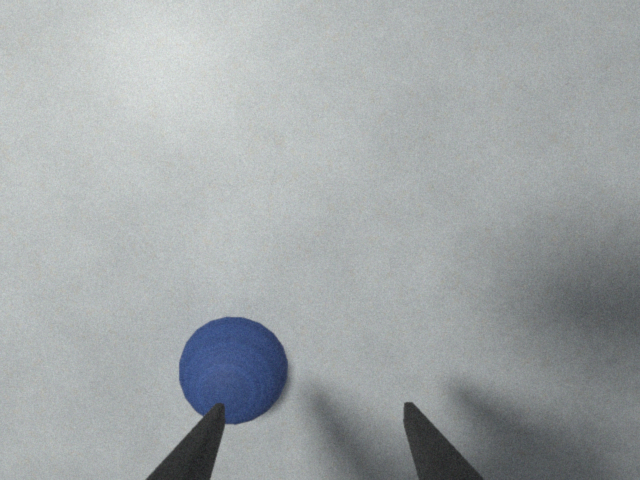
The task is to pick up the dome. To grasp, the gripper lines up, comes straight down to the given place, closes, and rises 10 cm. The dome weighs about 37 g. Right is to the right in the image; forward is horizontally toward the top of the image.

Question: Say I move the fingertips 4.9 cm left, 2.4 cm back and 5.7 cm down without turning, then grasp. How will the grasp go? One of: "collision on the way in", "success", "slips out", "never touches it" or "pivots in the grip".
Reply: slips out

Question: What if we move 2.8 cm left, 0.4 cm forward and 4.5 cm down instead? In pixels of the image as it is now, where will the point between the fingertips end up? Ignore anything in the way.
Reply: [257, 353]

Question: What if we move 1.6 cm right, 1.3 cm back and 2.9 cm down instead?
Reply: [349, 403]

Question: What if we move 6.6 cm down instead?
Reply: [313, 343]

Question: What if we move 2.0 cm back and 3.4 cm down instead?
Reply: [313, 412]

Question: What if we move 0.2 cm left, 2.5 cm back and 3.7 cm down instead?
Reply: [309, 417]

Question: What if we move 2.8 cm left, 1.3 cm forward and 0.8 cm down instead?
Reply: [244, 372]

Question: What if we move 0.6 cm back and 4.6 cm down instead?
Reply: [314, 371]
